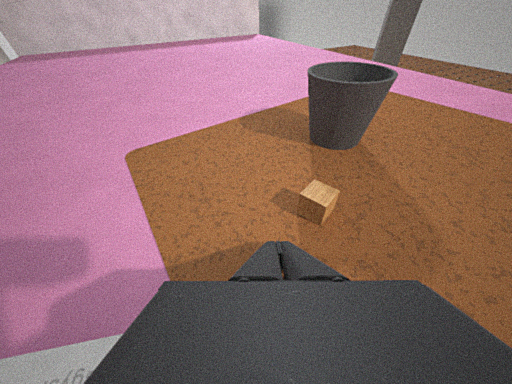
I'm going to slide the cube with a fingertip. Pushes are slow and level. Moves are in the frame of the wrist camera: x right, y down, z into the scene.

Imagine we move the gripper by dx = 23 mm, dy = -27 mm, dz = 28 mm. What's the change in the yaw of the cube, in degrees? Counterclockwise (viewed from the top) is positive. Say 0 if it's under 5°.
-19
